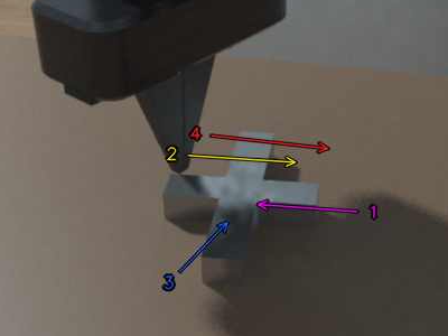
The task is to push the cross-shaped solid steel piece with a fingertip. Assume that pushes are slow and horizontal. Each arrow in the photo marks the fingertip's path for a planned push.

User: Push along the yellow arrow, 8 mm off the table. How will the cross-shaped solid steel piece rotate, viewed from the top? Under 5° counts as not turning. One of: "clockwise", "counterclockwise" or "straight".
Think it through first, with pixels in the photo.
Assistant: The push goes from [187, 155] to [295, 162].
In the photo, it goes mostly right.
The center of mass is at [241, 201].
The push's line passes above the center of mass.
Pushing right, above the center of mass, turns it clockwise.
Answer: clockwise
